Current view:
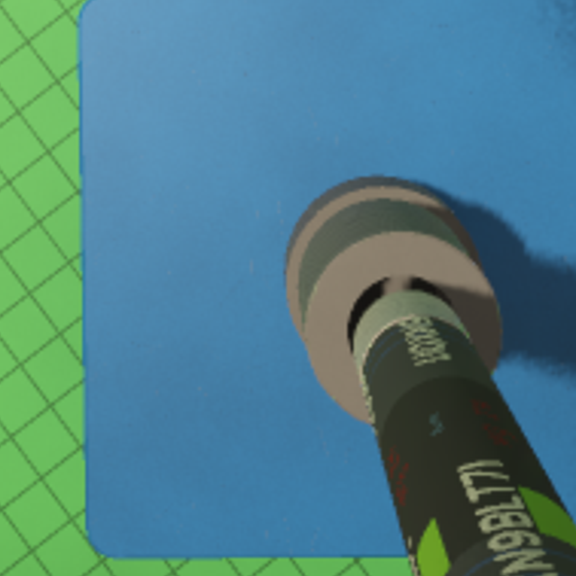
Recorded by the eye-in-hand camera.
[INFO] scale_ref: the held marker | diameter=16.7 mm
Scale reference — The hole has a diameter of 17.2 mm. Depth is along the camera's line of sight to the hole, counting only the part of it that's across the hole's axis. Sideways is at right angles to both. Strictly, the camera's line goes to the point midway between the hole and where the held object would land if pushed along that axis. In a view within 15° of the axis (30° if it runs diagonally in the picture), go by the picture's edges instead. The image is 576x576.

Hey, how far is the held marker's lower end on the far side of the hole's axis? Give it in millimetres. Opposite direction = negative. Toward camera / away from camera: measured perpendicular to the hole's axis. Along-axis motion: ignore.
0.0
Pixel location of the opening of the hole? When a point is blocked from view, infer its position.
(403, 332)
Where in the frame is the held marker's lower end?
(409, 346)
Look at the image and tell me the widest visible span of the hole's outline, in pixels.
115 px
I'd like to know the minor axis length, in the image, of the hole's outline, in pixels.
111 px
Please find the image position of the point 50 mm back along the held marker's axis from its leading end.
(467, 487)
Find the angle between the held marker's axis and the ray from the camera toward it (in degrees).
18°
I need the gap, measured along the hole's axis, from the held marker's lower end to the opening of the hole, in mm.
6.9 mm
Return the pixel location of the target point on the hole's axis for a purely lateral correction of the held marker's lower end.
(409, 346)
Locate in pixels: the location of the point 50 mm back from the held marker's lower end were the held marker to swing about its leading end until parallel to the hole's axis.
(467, 487)
